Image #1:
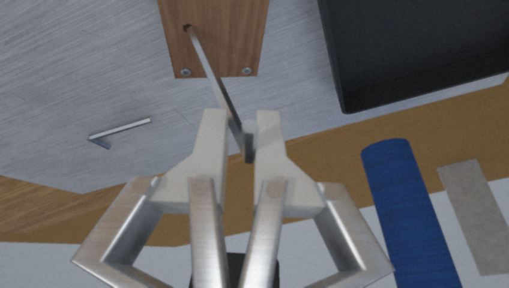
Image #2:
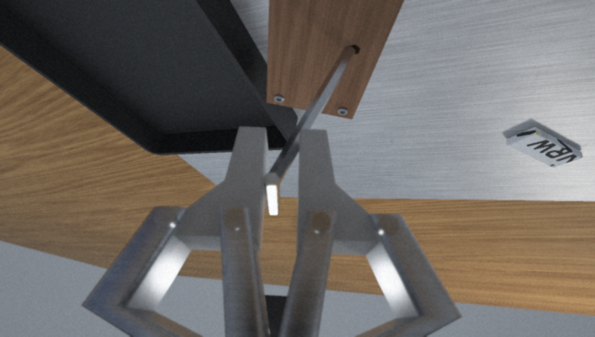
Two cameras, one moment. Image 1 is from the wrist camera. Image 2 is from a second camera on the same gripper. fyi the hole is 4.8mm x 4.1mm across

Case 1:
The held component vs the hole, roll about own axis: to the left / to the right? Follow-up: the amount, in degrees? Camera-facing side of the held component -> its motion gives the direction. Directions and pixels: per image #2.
left, 4°
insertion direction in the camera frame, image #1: [-0.11, -0.90, 0.42]
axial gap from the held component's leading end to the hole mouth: 1 mm
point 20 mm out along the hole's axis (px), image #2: (347, 96)
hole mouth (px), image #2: (353, 49)
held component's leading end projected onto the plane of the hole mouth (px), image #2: (350, 49)
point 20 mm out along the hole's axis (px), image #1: (189, 70)
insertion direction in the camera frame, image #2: [0.17, -0.88, 0.44]
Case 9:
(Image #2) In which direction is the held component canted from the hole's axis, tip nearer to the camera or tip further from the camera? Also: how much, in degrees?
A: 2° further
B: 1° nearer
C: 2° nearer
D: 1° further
A
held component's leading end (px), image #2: (349, 50)
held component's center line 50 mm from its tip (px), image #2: (280, 167)
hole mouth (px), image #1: (188, 28)
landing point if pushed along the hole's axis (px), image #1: (191, 28)
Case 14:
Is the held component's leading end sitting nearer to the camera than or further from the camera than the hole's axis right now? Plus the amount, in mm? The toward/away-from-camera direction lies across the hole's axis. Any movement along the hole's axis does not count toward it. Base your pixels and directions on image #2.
0 mm
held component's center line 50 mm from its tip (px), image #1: (242, 141)
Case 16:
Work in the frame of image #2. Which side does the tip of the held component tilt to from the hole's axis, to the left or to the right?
right
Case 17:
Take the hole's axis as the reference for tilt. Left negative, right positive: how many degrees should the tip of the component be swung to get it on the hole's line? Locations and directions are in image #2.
-17°
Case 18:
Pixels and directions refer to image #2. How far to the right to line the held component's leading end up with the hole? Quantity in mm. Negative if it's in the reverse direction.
+1
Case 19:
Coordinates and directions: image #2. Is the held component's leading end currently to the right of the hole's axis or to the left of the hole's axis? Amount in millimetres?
left, 1 mm
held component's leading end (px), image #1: (191, 29)
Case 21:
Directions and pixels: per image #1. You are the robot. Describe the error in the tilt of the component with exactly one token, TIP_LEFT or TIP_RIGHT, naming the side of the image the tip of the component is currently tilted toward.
TIP_LEFT
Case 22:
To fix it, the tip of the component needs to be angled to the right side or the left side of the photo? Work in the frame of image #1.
It needs to be angled to the right side.
